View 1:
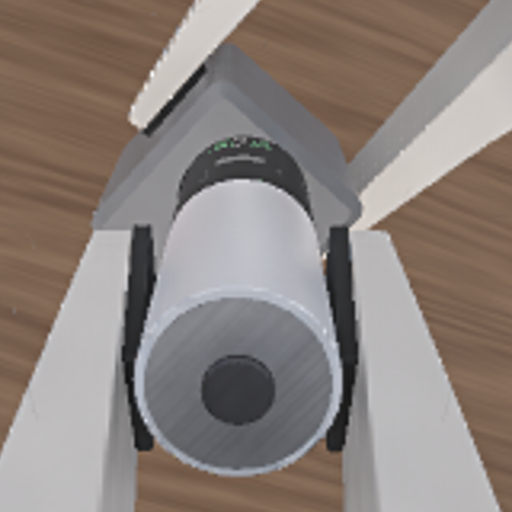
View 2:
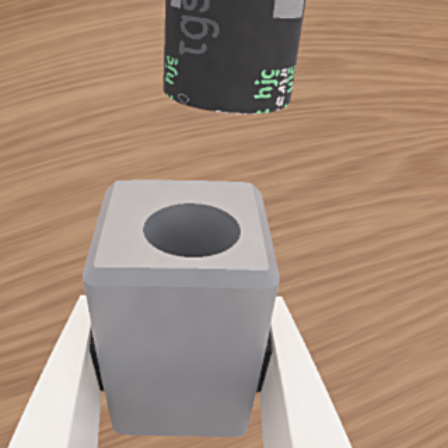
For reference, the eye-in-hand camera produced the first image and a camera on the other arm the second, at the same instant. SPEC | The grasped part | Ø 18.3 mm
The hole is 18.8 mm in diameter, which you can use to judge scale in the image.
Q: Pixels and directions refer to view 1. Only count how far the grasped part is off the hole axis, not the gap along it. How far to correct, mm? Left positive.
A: 2.1 mm
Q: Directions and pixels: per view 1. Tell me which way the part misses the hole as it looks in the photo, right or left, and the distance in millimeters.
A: Right, 2.1 millimeters
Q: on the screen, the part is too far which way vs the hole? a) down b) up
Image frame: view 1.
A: b
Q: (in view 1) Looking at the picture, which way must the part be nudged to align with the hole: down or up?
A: Down
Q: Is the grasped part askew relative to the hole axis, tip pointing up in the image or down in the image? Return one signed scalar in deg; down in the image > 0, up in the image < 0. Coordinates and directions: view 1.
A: 1.5
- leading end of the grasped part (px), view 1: (244, 197)
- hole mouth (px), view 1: (232, 198)
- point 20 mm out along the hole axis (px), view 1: (230, 234)
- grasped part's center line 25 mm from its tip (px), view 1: (242, 249)
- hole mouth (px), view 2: (192, 228)
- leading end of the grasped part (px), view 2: (226, 93)
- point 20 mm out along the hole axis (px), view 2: (194, 132)
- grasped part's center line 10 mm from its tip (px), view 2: (232, 28)
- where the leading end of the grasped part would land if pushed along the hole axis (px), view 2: (216, 252)
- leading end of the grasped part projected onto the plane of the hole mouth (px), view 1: (244, 149)
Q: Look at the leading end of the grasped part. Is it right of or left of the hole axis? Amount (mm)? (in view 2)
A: 4.7 mm right
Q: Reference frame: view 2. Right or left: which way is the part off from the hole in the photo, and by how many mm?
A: Right, 4.7 mm
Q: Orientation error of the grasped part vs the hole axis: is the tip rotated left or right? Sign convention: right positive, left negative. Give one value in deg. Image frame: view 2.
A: -1.4
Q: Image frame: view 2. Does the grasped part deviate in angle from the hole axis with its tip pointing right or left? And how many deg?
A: 1.4 degrees left
